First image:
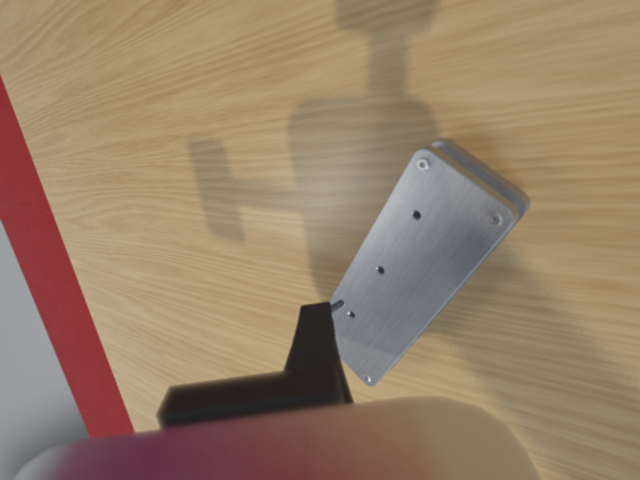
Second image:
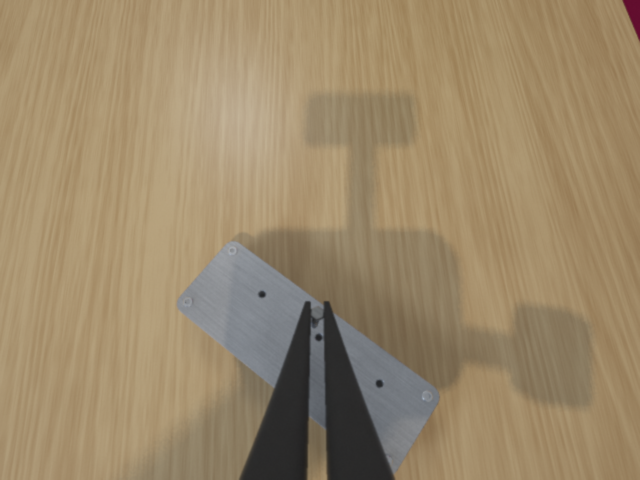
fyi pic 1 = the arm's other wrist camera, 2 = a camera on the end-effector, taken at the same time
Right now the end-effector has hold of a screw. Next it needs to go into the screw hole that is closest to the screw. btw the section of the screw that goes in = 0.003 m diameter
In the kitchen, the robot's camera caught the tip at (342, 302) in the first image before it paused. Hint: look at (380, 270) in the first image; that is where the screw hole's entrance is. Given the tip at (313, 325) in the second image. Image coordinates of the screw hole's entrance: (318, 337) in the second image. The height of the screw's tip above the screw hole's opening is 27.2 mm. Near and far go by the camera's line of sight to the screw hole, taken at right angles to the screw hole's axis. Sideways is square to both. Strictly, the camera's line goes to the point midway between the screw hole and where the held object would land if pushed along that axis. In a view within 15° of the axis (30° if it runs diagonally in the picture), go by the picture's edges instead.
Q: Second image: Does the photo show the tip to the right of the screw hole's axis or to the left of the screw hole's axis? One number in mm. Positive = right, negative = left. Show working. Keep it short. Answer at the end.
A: Tip at (313, 325), screw hole at (318, 337)
Gap along the axis ≈ 27.2 mm
Pushed straight in, it lands at (314, 336)
Its miss has a component of 4.6 px left
Scale that way ≈ 2.21 px/mm
Offset = 4.6 / 2.21 = 2.1 mm
Answer: -2.1
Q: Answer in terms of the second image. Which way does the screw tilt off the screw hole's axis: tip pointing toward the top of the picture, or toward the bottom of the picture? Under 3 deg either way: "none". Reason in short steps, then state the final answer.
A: Tip at (313, 325)
20 mm back along its center line: (317, 313)
If it were straight, that would be at (313, 314)
The difference has a component of 1.3 px toward the top of the picture
At about 2.77 px/mm, that's 1.3 / 2.77 = 0.5 mm
Its tail end leans asin(0.5 / 20) = 1° that way, so its tip points toward the bottom of the picture
Answer: none
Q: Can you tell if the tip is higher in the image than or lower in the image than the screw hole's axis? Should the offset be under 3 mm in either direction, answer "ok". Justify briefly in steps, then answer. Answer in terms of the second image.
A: Tip at (313, 325), screw hole at (318, 337)
Gap along the axis ≈ 27.2 mm
Pushed straight in, it lands at (314, 336)
Its miss has a component of 0.9 px toward the top of the picture
Scale that way ≈ 2.24 px/mm
Offset = 0.9 / 2.24 = 0.4 mm
Answer: ok
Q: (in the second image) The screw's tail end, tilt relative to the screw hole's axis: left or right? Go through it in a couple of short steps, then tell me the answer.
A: Tip at (313, 325)
20 mm back along its center line: (317, 313)
If it were straight, that would be at (313, 314)
The difference has a component of 3.8 px right
At about 2.79 px/mm, that's 3.8 / 2.79 = 1.4 mm
Its tail end leans asin(1.4 / 20) = 4° that way, so its tip points left
Answer: right
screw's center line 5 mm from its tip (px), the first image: (333, 307)
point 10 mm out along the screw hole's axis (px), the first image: (367, 280)
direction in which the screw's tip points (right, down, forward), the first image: [0.67, -0.27, 0.69]
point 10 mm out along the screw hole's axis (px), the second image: (318, 333)
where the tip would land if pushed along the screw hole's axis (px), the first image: (380, 274)
